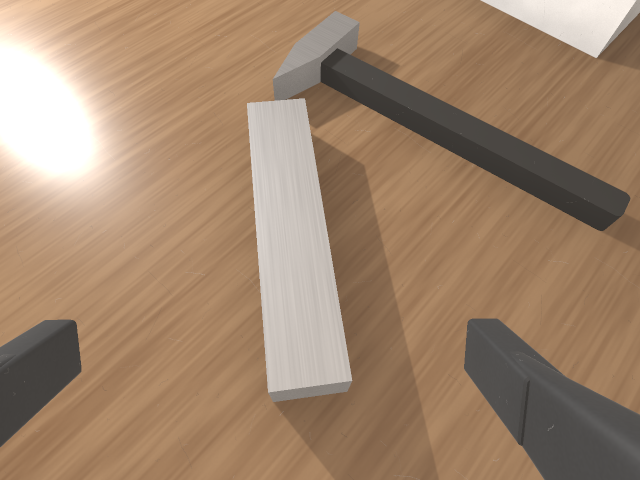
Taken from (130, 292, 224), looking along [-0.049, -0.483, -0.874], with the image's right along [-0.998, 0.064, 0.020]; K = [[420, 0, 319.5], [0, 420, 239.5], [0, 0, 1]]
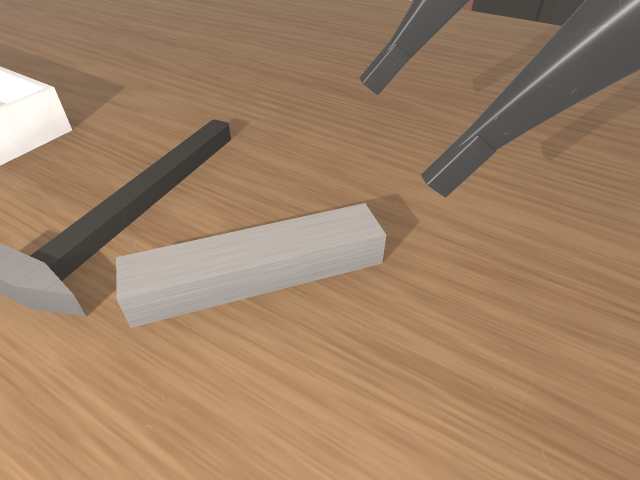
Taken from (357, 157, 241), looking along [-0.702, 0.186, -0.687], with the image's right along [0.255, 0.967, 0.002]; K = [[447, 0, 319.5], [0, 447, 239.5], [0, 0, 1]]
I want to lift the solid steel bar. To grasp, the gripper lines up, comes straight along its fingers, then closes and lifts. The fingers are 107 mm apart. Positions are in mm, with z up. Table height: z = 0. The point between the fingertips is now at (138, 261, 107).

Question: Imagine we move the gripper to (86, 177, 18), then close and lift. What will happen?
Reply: A finger hits the solid steel bar on the way in.

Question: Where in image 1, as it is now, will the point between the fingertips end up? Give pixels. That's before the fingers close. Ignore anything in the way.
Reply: (377, 234)
